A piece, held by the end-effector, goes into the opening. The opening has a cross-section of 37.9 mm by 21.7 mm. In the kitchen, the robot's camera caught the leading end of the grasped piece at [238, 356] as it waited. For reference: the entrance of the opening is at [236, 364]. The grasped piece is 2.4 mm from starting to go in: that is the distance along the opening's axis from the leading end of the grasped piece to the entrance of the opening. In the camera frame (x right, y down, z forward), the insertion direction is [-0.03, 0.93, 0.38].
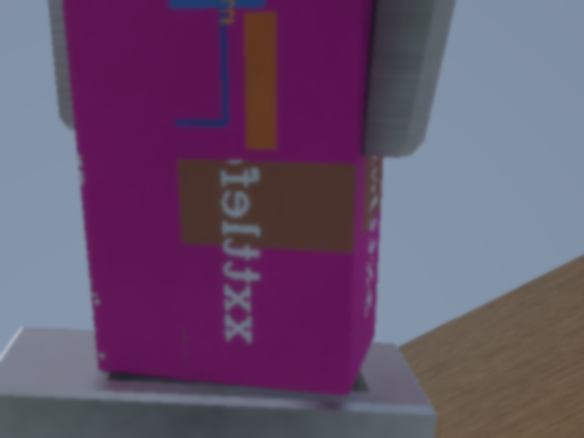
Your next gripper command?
Swing the piece's tail end 4.4° right and 8.3° to the far side, pivoting on its tip. Twist it 16.7° counterclockwise, as seen from its tail end. Shift the piece 3.4 mm to the far side. Then slide it straight in.
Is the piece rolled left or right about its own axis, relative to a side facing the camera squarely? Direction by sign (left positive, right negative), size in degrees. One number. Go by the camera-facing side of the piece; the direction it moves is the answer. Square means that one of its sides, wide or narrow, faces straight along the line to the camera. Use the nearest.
+16.5
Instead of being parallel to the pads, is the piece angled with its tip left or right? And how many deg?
0.3° right
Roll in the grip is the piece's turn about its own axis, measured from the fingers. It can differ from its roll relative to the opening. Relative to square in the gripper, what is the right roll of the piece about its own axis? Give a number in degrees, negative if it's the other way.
+11.5
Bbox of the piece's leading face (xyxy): [104, 322, 369, 396]
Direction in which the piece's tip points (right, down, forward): [0.06, 0.86, 0.50]
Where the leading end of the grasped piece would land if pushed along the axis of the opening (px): [238, 371]
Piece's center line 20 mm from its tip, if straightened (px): [247, 220]
